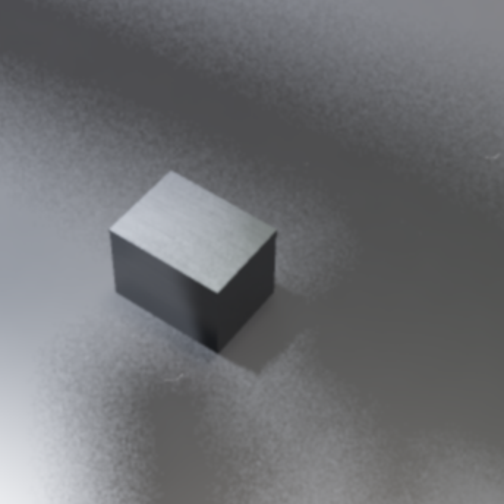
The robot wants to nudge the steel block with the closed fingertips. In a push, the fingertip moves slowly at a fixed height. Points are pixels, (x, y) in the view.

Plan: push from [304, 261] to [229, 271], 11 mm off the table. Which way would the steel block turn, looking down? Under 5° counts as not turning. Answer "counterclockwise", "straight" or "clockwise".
clockwise
